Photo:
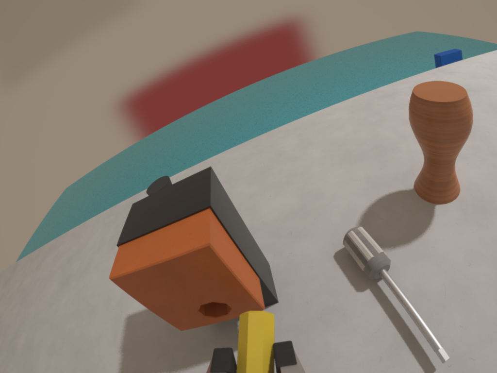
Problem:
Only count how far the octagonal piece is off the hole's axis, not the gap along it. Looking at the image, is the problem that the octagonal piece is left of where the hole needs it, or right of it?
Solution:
It's right of it.
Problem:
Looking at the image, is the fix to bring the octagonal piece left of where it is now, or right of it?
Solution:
The fix is to bring it left.
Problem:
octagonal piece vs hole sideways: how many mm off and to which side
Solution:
24.5 mm, right
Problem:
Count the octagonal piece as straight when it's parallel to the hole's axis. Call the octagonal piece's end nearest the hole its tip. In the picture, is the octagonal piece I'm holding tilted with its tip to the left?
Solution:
No
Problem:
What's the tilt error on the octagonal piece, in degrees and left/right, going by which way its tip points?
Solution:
9° right
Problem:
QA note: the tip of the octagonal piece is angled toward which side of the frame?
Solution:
Right
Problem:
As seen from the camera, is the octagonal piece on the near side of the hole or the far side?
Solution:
near
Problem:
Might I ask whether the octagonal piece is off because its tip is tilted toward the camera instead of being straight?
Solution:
Yes
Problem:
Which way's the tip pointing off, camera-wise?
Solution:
Toward the camera.
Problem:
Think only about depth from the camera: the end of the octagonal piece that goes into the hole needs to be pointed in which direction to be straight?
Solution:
Away from the camera
